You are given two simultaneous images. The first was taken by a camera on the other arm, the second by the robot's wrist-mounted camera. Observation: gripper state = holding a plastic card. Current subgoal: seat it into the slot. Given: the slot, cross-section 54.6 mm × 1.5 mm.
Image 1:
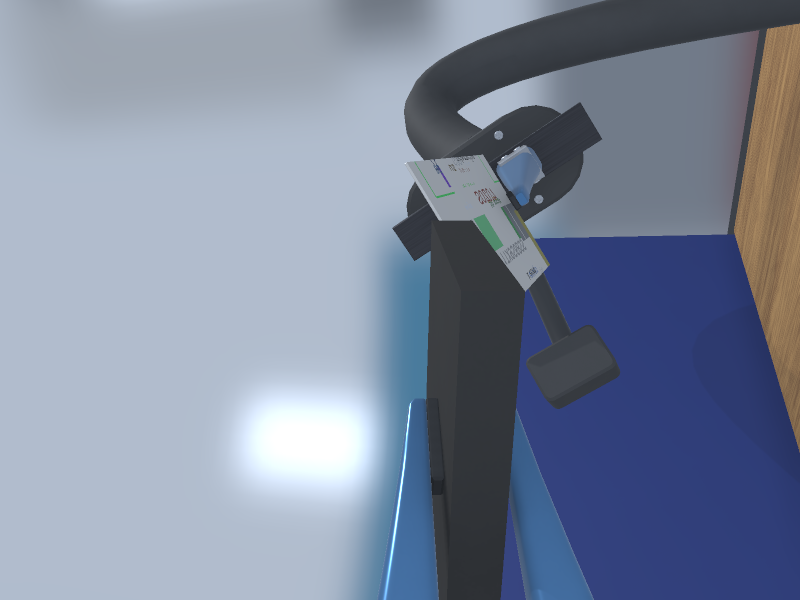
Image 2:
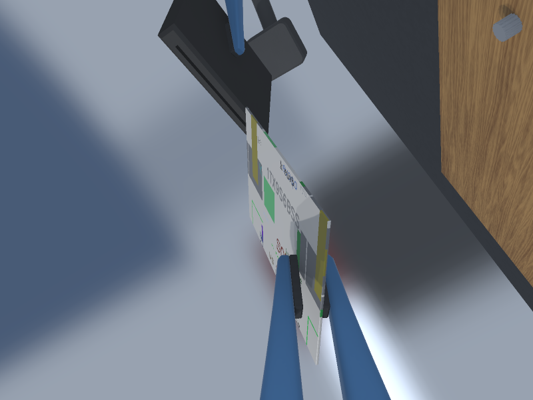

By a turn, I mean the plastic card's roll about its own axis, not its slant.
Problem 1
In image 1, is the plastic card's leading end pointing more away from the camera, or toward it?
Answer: toward
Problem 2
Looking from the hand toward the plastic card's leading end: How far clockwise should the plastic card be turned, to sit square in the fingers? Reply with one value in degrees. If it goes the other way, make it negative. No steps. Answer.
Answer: 1
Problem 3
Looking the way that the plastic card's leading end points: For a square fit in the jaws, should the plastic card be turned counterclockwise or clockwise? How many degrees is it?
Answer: clockwise, 1°
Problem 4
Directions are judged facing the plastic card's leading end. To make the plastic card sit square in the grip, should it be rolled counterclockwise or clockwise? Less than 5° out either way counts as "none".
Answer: none
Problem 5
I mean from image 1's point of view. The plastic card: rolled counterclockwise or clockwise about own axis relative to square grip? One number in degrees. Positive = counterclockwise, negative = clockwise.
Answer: -1
